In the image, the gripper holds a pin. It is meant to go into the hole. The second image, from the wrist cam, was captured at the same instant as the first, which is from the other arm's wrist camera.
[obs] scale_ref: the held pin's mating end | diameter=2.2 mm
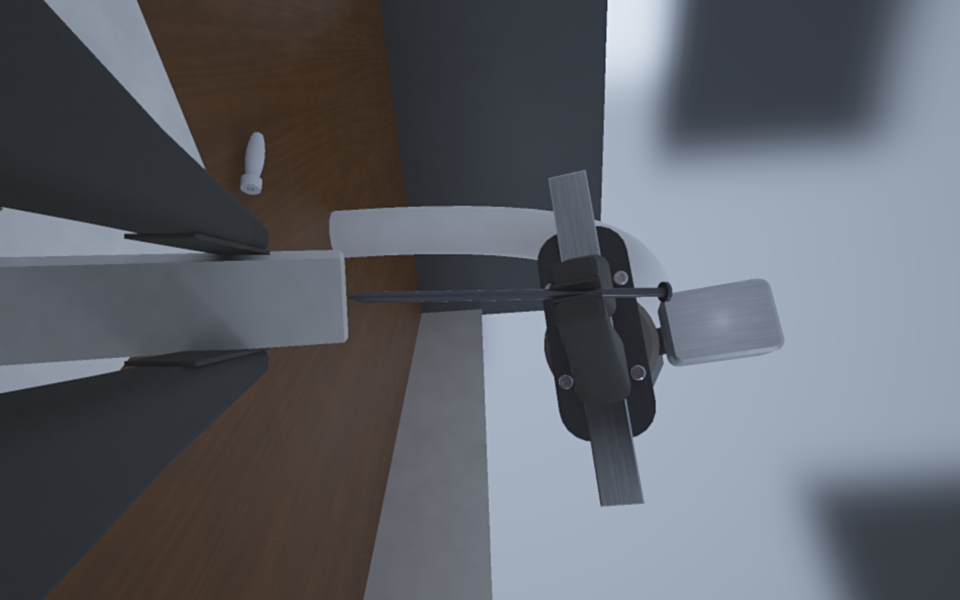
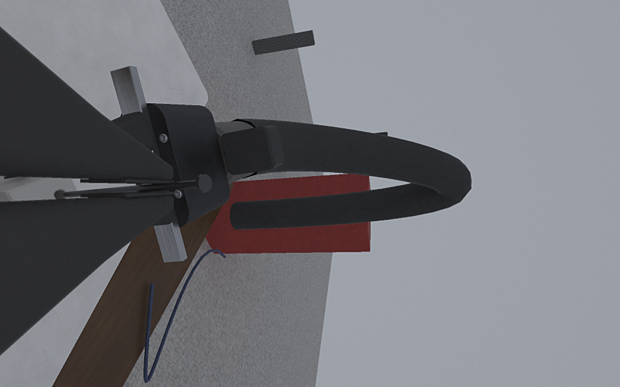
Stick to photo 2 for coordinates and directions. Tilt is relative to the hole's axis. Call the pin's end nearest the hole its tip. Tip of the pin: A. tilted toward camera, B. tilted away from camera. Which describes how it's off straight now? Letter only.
A
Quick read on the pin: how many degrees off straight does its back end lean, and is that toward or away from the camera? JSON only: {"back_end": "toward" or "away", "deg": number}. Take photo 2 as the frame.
{"back_end": "away", "deg": 1.9}
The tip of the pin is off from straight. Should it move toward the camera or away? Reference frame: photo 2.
away
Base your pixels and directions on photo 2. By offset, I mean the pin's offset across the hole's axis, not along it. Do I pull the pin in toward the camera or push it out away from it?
Pull it in toward the camera, 0.7 mm.
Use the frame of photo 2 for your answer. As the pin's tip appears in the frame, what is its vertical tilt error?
Tip tilted down
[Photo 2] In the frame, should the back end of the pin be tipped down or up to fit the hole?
down
